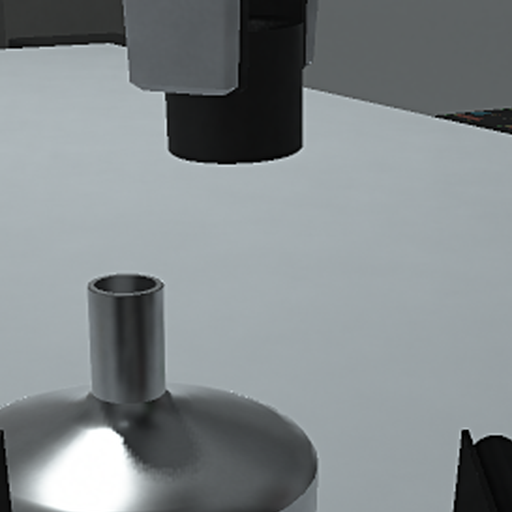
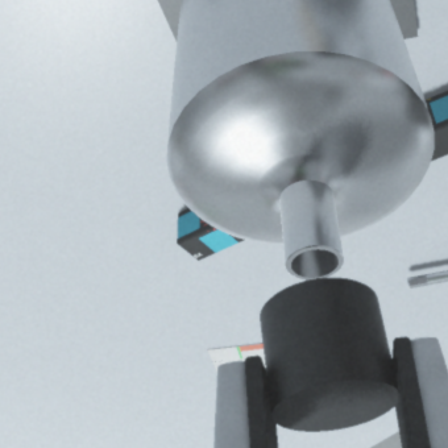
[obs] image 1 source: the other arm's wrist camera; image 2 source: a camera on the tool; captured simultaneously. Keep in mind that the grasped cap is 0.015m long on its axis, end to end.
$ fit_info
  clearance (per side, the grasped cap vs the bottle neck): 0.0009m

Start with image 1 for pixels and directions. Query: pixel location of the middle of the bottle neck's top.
(125, 284)
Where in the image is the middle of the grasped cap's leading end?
(235, 148)
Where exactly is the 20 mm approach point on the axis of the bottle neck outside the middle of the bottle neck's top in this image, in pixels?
(120, 138)
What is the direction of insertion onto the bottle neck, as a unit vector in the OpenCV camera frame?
[-0.01, 0.91, 0.42]
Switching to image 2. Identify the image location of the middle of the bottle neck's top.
(314, 263)
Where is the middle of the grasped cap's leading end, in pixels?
(319, 310)
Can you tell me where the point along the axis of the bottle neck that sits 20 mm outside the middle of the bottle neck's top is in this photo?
(327, 361)
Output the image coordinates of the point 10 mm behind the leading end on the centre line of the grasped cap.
(329, 372)
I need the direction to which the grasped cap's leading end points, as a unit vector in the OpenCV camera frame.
[-0.16, -0.87, 0.48]
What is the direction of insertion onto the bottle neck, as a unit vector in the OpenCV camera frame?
[-0.11, -0.86, 0.50]
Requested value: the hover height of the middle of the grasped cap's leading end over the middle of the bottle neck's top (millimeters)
19.9 mm
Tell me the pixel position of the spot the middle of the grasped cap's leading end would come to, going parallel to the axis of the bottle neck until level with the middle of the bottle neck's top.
(306, 205)
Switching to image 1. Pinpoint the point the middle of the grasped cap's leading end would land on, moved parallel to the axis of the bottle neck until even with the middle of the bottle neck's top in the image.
(234, 298)
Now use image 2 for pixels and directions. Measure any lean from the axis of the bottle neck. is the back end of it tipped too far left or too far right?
right
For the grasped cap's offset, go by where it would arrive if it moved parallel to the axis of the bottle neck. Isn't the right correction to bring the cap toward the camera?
No
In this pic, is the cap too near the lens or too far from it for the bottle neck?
Too near
